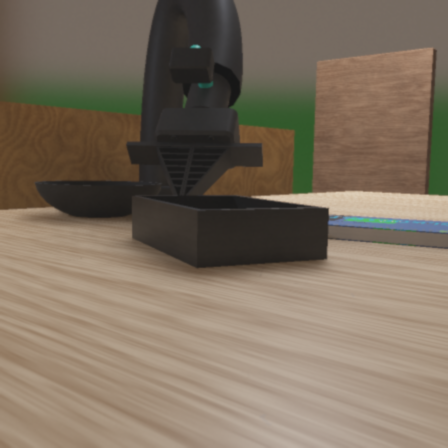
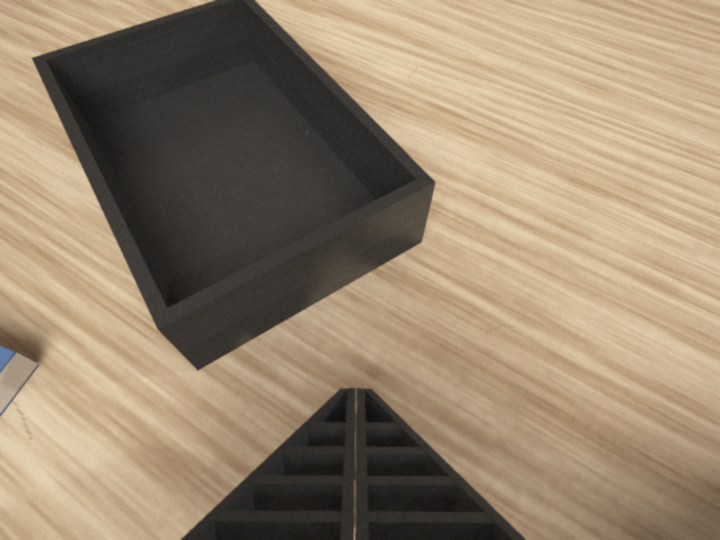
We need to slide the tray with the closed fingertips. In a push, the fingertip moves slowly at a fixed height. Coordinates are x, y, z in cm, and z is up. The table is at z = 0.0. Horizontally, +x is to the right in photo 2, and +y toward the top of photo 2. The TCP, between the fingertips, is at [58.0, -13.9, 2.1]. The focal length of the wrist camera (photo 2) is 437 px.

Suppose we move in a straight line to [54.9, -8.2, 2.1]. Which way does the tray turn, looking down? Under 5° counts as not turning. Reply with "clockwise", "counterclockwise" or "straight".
straight

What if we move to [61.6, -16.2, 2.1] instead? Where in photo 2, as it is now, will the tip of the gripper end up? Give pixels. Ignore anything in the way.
[527, 523]

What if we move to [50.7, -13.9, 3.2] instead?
[17, 401]
